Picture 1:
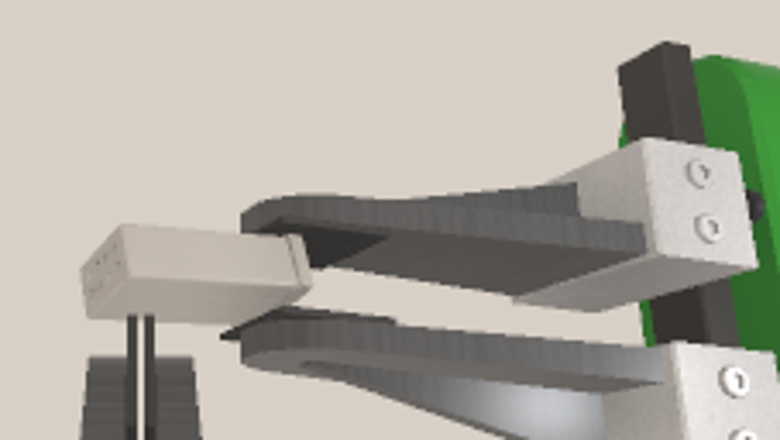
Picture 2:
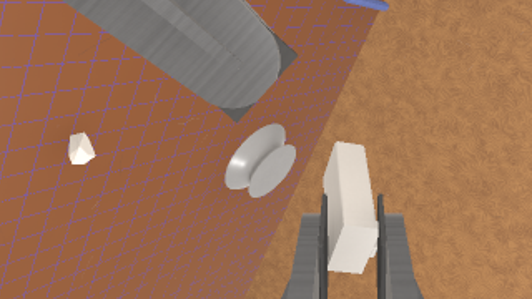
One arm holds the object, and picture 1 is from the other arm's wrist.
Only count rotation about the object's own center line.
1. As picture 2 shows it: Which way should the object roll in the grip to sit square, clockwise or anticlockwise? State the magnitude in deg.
16° anticlockwise
